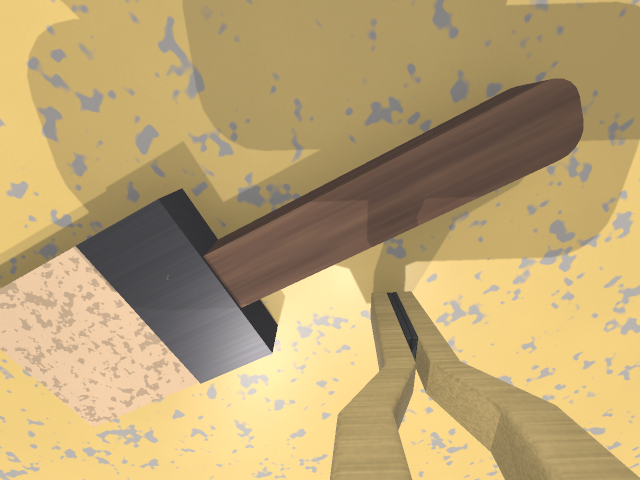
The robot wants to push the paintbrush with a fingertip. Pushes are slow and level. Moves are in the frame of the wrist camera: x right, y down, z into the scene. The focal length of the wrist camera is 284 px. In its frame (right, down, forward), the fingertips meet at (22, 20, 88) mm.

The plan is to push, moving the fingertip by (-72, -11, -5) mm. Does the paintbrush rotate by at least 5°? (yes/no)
no
